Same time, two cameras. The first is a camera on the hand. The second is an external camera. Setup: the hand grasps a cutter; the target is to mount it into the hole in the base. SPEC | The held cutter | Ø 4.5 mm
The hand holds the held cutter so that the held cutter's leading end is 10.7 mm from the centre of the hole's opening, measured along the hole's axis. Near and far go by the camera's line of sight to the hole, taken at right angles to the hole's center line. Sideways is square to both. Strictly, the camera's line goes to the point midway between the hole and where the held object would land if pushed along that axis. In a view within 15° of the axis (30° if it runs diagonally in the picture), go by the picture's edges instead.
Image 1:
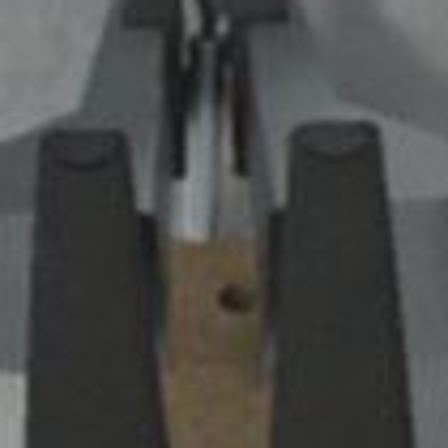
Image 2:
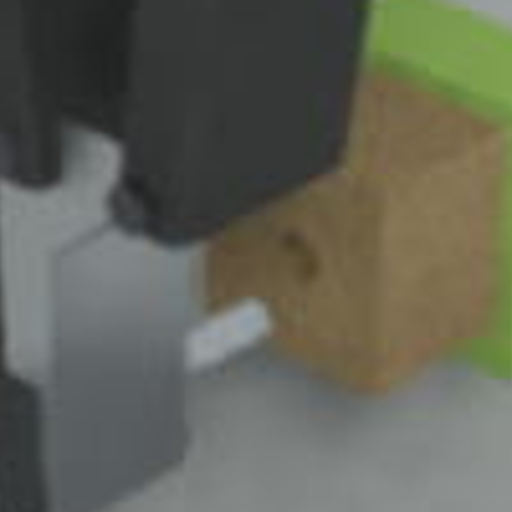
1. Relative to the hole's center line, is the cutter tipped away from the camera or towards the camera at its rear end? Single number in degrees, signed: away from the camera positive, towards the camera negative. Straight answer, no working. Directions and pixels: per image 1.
+2
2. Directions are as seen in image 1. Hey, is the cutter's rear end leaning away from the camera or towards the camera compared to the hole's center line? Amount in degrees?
2° away
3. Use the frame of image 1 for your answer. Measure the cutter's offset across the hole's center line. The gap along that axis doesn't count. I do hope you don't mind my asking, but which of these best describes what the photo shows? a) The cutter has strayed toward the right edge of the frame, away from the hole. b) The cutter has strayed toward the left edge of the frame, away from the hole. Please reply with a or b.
b
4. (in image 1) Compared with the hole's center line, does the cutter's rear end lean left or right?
right
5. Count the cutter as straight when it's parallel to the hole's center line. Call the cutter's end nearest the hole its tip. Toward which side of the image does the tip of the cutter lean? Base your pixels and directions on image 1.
Left
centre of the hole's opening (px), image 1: [238, 298]
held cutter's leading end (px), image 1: [199, 234]
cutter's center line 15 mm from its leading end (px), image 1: [204, 129]
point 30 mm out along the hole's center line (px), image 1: [235, 98]
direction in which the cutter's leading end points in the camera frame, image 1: [-0.04, 0.92, 0.40]
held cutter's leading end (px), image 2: [258, 316]
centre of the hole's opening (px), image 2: [298, 258]
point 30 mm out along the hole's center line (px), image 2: [80, 377]
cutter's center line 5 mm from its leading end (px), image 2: [220, 337]
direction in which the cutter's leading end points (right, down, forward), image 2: [0.65, -0.34, 0.68]
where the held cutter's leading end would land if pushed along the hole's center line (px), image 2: [331, 275]
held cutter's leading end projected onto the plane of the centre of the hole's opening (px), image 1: [202, 298]
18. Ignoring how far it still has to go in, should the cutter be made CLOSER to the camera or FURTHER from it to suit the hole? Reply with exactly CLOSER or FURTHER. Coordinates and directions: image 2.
FURTHER
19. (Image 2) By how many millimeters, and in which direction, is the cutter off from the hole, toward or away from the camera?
3.3 mm toward the camera
